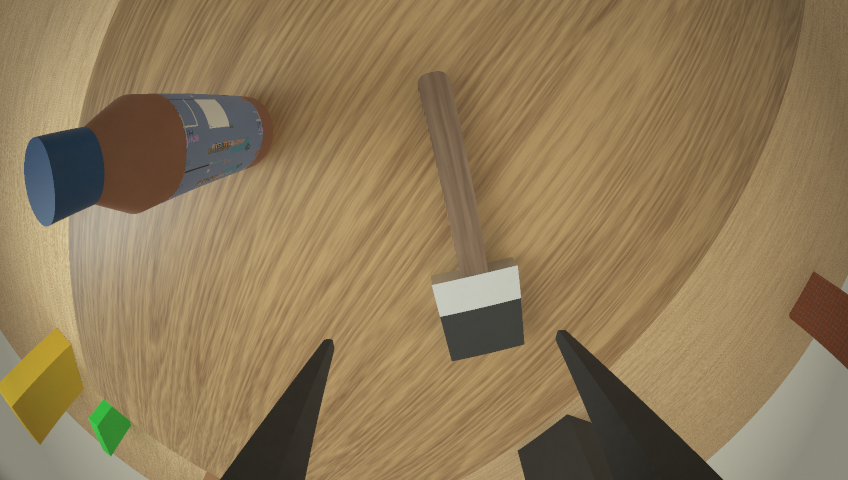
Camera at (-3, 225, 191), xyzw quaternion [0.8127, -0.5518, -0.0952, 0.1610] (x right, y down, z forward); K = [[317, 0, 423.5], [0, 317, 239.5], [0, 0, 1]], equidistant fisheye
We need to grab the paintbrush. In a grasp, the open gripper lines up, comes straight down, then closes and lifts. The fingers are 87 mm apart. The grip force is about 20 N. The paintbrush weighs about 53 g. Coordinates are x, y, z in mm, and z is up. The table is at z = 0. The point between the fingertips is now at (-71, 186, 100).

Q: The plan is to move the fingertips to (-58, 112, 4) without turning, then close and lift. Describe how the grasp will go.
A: A finger hits the paintbrush on the way in.
